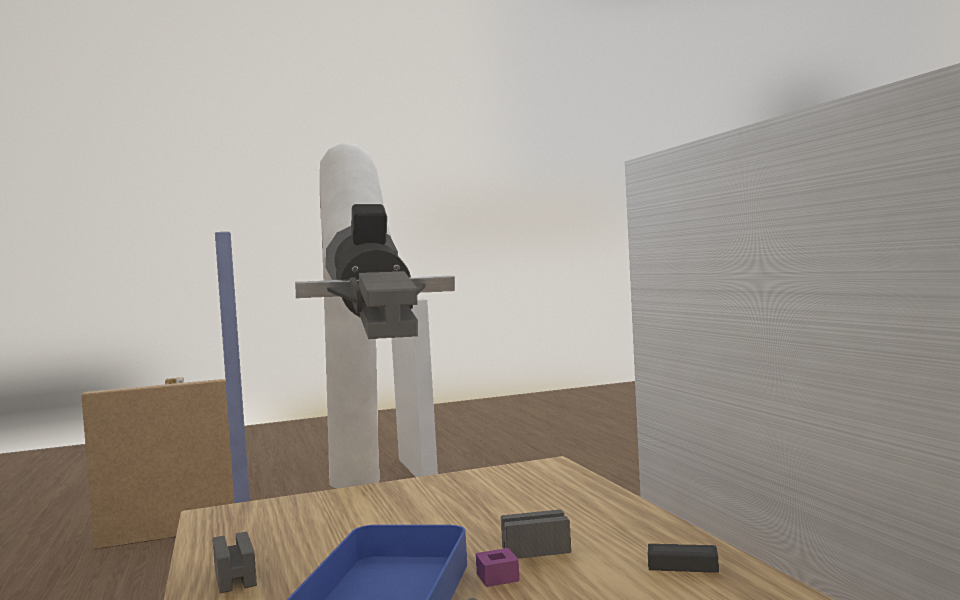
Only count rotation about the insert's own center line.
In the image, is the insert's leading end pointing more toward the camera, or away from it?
toward
